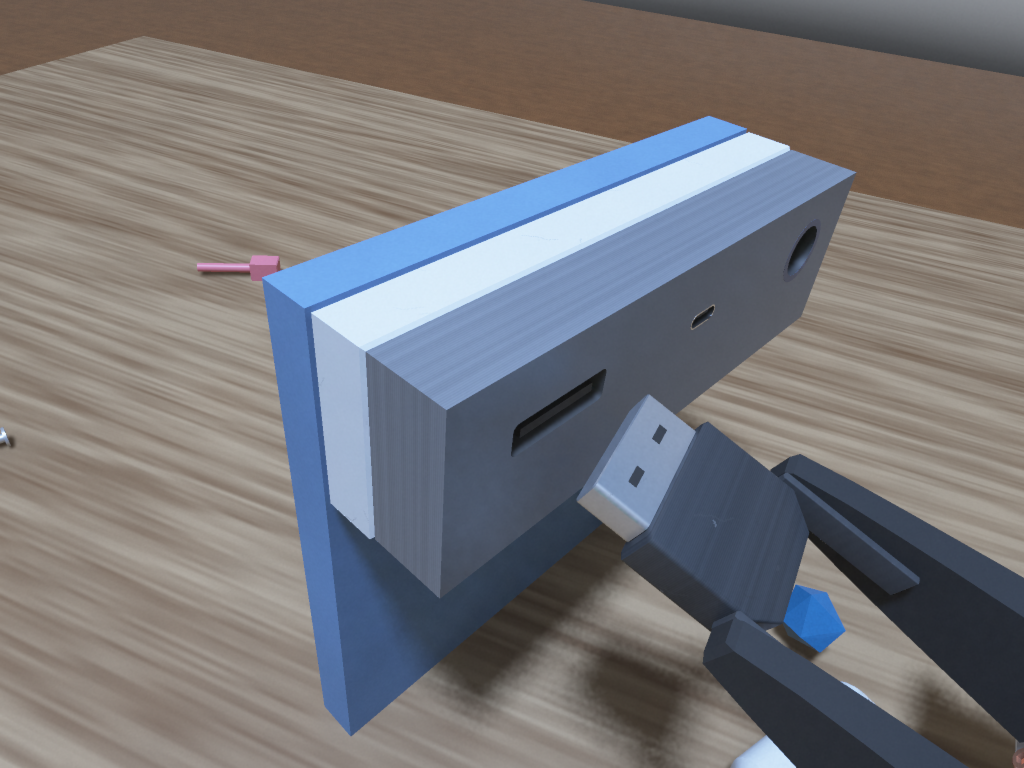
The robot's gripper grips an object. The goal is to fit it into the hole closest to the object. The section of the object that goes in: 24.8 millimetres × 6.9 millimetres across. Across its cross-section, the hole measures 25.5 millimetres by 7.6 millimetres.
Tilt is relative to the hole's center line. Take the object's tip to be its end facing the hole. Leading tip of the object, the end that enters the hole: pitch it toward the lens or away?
Away

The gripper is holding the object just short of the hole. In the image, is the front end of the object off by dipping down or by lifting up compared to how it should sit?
up

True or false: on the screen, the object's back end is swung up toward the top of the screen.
False

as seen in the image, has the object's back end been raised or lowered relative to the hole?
it's been lowered.
